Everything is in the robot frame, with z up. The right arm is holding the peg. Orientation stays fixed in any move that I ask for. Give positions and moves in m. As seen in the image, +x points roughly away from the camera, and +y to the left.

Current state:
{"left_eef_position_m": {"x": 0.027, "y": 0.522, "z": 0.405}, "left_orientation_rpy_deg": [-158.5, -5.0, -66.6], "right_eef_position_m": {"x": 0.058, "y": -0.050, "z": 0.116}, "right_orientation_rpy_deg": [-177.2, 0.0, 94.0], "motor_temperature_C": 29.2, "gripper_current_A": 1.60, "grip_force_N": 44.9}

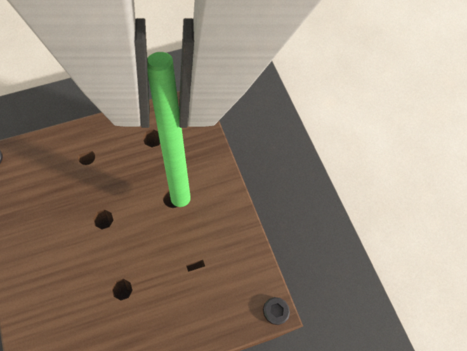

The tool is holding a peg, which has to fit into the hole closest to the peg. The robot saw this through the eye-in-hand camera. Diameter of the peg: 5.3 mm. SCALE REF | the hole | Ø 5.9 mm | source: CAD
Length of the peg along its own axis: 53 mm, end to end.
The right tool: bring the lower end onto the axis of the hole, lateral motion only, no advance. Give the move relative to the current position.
{"x": 0.003, "y": 0.002, "z": 0.000}
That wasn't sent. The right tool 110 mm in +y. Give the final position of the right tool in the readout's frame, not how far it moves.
{"x": 0.058, "y": 0.060, "z": 0.116}
